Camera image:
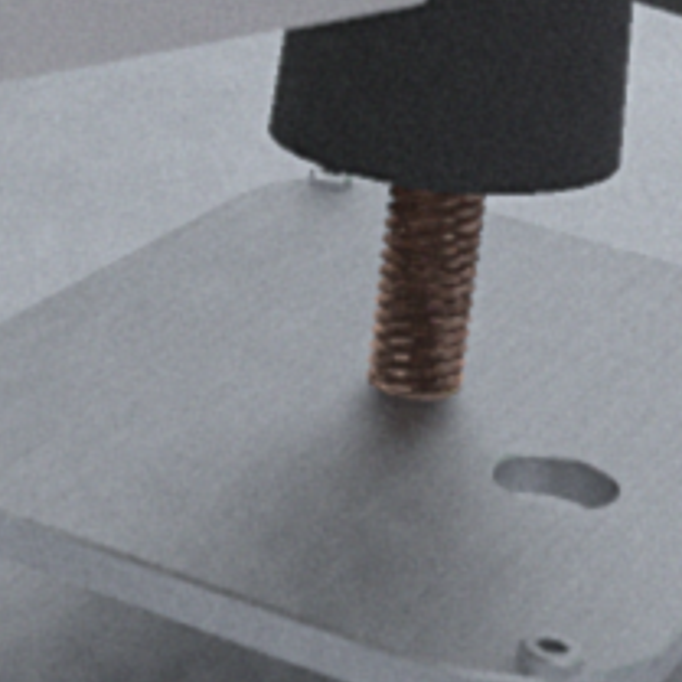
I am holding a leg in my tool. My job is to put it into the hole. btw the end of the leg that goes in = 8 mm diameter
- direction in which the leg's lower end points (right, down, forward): [-0.07, 0.92, 0.39]
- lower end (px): [414, 383]
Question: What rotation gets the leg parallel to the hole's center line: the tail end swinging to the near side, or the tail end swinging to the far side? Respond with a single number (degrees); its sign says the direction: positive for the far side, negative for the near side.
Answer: -2
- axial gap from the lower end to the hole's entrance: 0.4 mm
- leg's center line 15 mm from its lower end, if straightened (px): [446, 208]
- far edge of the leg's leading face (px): [418, 368]
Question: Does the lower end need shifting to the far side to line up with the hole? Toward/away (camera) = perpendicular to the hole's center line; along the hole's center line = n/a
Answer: no
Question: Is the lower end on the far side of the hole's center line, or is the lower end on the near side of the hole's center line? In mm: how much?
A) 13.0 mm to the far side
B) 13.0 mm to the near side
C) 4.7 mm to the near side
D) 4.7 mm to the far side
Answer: A
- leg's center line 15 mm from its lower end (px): [435, 205]
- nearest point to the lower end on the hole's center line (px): [555, 475]
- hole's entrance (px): [554, 480]
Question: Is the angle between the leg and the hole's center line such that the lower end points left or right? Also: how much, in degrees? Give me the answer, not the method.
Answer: right, 3°
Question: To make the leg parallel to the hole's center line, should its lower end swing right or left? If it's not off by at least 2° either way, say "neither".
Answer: left
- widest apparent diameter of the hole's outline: 125 px
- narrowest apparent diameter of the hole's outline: 49 px
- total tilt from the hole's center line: 4°
